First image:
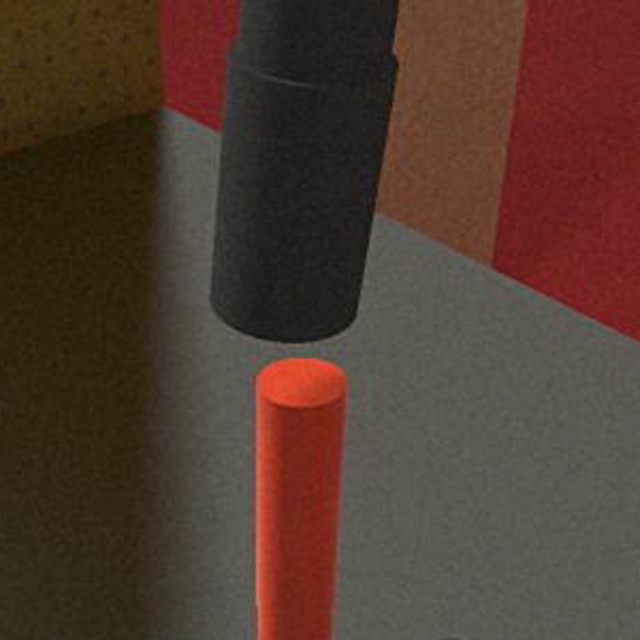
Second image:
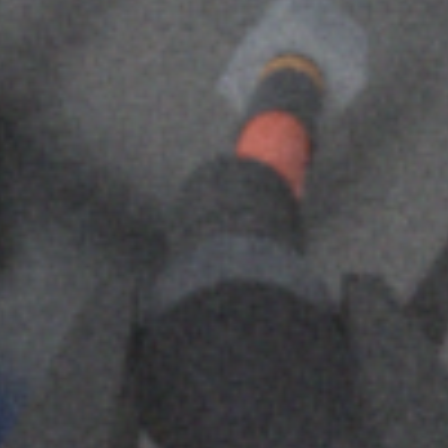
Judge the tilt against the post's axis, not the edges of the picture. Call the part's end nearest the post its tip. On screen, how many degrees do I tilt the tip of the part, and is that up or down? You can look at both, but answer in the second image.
3°, down

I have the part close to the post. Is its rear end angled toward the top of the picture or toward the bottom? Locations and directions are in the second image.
Bottom

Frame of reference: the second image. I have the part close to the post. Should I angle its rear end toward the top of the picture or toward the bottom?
Top

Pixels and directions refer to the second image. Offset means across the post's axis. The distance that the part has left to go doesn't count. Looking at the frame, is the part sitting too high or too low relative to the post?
Too high

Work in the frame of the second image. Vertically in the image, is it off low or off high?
High

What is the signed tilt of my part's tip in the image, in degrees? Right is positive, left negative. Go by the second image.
-4°

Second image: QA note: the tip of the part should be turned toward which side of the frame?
Right

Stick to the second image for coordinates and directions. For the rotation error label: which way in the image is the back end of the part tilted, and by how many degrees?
Right, 4°

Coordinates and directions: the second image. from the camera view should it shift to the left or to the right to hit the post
to the right

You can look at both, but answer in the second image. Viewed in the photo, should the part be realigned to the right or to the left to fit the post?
Right

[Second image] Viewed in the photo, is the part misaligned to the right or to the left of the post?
Left
